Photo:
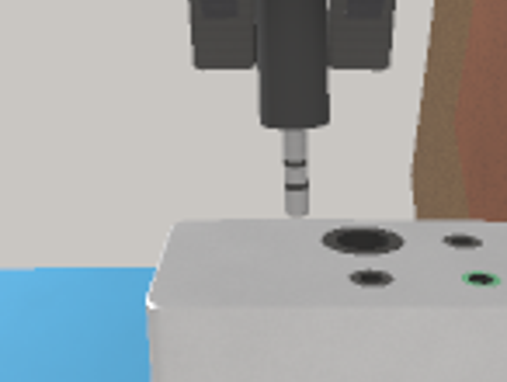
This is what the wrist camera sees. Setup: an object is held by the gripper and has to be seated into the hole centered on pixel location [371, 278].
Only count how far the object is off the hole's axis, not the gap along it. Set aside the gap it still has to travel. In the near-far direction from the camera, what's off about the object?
It's too near the camera.

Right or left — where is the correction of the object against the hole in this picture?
Right

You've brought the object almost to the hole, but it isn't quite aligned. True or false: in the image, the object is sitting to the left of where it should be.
True

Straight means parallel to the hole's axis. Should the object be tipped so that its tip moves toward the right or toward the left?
Its tip should move toward the left.

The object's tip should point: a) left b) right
a

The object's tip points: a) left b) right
b
